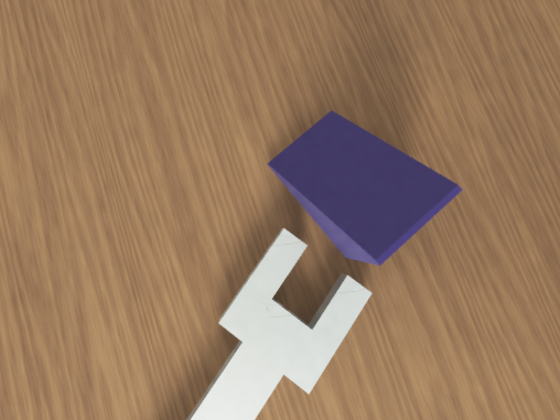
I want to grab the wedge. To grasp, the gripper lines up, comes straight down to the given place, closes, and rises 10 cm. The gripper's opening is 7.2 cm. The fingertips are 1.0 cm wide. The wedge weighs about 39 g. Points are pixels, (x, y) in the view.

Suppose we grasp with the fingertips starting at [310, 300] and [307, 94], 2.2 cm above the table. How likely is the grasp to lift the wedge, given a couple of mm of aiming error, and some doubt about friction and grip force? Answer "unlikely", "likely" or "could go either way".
unlikely
